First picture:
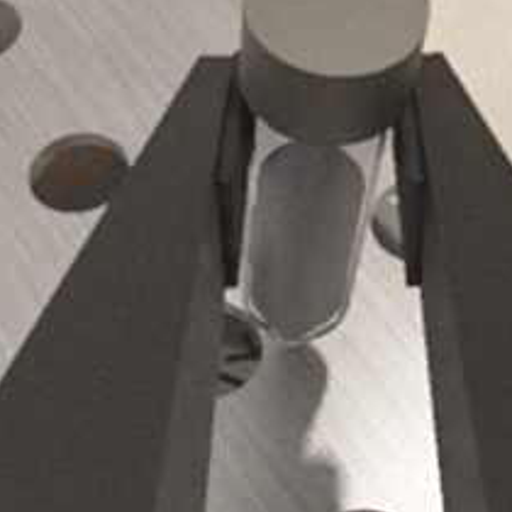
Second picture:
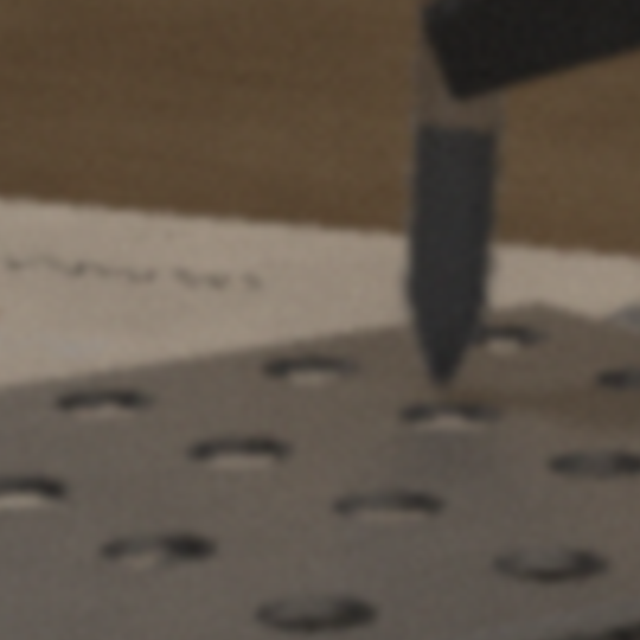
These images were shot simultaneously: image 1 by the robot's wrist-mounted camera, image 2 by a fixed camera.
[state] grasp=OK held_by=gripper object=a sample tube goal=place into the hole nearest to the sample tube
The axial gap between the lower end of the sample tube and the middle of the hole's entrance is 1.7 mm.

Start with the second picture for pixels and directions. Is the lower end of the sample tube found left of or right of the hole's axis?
Left

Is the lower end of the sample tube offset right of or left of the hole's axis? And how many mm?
Left, 1.4 mm

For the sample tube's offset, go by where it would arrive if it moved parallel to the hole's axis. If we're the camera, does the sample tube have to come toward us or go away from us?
toward us

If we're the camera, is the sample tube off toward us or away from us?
away from us

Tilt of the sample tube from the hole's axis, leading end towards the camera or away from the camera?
Towards

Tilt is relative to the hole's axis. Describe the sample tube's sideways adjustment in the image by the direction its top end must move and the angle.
Left, 5°

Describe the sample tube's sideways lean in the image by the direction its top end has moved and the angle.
Right, 5°
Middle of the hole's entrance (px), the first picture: (206, 348)
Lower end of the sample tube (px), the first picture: (290, 334)
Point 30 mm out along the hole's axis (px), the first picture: (186, 224)
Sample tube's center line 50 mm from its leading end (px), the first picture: (318, 130)
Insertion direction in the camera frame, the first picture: [0.04, 0.62, 0.78]
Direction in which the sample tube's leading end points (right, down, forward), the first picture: [-0.05, 0.55, 0.83]
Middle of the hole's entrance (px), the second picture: (450, 414)
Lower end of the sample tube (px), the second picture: (440, 385)
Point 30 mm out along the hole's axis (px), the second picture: (446, 220)
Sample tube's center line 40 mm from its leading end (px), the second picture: (457, 126)
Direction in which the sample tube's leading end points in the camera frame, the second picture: [-0.09, 0.95, 0.29]
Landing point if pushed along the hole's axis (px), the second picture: (441, 396)
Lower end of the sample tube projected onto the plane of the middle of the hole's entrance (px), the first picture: (290, 340)
